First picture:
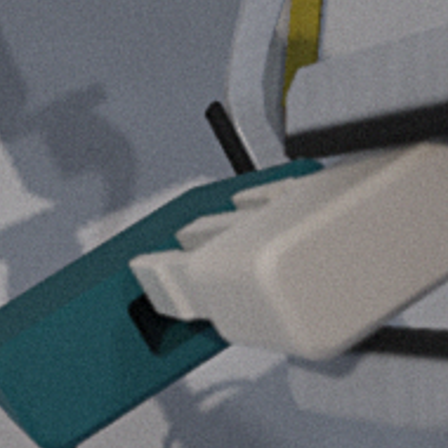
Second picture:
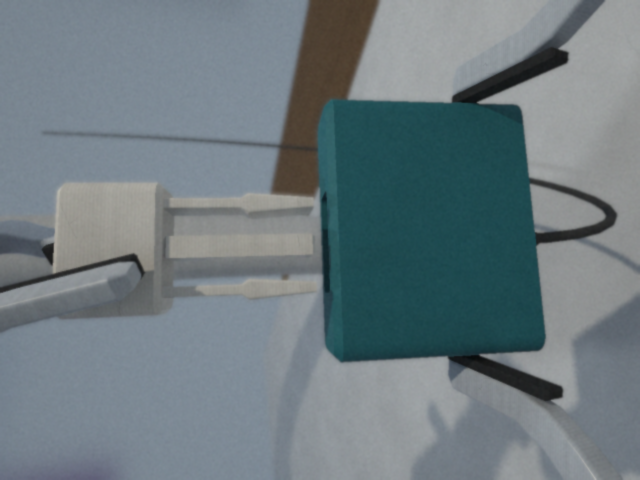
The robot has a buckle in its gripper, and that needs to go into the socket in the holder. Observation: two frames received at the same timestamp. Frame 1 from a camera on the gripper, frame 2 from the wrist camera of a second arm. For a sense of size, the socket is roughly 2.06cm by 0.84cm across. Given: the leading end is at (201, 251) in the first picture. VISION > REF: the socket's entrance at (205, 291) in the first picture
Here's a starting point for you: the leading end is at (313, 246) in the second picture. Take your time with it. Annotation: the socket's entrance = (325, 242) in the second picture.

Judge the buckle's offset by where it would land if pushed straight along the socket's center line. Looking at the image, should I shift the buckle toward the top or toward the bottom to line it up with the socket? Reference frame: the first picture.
Shift it toward the bottom of the image.
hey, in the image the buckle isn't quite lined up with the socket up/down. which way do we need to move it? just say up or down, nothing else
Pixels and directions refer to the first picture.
down
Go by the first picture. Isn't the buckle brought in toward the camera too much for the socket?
Yes
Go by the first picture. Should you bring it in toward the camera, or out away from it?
Out away from it
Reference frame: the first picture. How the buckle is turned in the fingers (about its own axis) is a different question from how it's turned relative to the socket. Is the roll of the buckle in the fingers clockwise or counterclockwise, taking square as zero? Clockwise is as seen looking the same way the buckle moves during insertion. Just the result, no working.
counterclockwise
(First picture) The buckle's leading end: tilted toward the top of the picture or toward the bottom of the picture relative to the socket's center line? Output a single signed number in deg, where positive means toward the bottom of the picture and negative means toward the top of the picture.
0.2
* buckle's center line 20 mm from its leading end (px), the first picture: (270, 246)
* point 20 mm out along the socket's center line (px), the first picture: (272, 295)
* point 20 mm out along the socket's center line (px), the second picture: (227, 244)
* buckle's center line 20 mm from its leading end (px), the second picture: (206, 248)
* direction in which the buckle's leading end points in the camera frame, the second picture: [0.99, -0.02, 0.13]
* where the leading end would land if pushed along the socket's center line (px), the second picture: (329, 245)
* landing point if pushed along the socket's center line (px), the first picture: (192, 252)
